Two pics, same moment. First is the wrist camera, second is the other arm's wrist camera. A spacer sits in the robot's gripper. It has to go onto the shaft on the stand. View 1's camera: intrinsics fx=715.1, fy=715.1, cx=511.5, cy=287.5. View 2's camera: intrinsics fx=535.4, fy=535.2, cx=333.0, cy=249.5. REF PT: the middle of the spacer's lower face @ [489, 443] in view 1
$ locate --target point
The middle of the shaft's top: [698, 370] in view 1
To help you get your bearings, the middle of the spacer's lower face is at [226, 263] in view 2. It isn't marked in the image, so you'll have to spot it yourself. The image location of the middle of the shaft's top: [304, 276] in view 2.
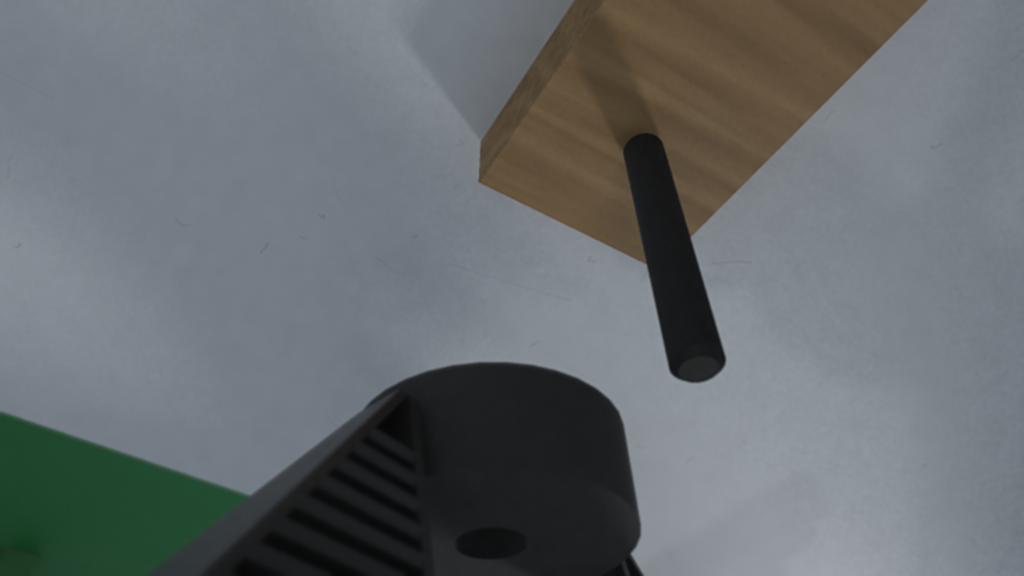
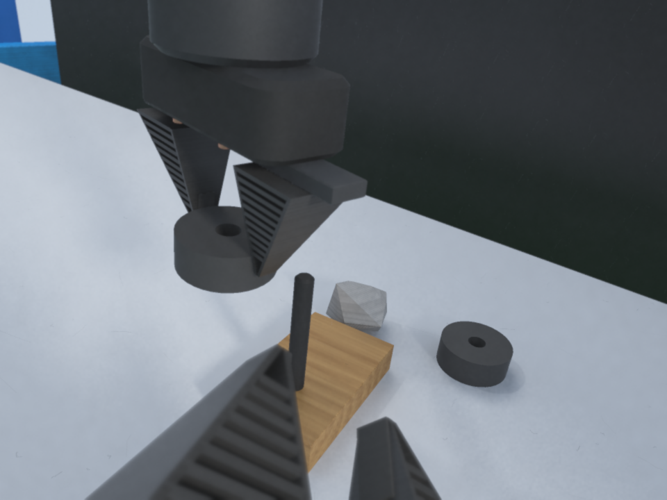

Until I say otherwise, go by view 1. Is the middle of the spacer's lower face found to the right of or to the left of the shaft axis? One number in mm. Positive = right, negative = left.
-35.0
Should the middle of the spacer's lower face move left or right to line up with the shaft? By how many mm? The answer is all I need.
35.0 mm right
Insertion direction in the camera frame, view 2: [-0.10, 0.88, 0.46]
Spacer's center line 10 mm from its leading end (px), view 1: [490, 500]
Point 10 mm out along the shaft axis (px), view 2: [306, 257]
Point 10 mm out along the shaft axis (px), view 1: [711, 420]
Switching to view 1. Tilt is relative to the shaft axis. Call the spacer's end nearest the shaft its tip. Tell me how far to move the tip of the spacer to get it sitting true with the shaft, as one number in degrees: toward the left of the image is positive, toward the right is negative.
-2°
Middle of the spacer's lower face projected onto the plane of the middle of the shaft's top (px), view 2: [226, 279]
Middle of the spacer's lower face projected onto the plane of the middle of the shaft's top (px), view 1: [490, 403]
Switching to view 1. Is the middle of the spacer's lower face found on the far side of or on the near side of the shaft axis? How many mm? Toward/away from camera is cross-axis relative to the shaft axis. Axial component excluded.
3.4 mm to the far side
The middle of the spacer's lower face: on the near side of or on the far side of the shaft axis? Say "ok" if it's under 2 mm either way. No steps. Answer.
Far side
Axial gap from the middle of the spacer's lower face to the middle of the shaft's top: 8.1 mm
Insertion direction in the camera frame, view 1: [0.00, -0.69, 0.73]
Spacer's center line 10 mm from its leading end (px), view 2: [227, 244]
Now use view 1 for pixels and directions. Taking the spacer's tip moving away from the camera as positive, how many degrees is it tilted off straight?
-3°
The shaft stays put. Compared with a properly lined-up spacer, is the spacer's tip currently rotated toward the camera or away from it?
The tip is rotated 3° toward the camera.
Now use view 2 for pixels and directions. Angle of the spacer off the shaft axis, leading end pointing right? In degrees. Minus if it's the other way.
-2
